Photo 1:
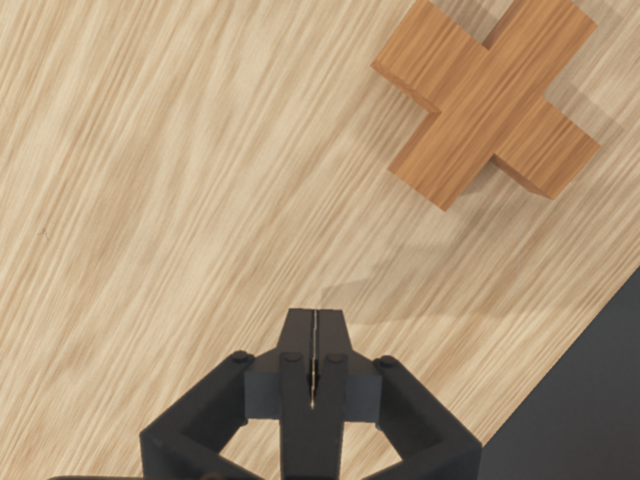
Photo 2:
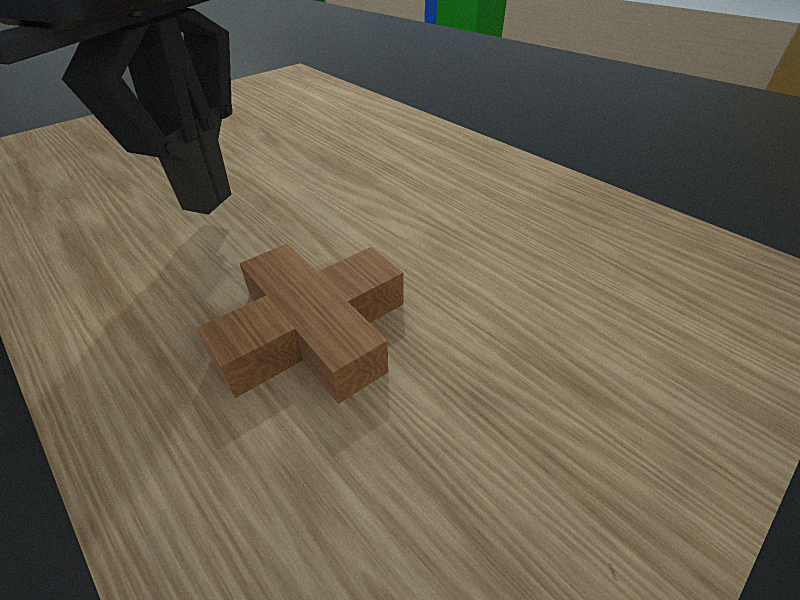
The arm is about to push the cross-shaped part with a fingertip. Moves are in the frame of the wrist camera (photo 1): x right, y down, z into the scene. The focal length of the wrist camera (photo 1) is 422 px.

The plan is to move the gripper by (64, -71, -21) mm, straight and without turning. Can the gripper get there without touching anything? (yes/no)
no

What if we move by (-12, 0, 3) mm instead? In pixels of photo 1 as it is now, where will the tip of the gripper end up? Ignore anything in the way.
(284, 325)
